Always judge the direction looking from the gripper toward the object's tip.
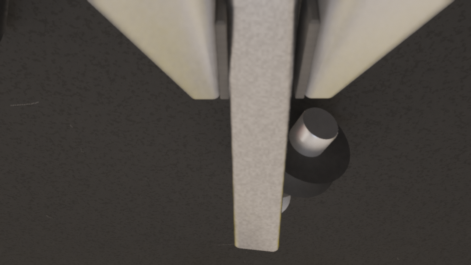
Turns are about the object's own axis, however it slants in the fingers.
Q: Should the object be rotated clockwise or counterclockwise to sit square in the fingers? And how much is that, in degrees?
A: counterclockwise, 7.6 degrees

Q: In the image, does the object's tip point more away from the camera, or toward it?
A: away

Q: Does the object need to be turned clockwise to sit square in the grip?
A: no
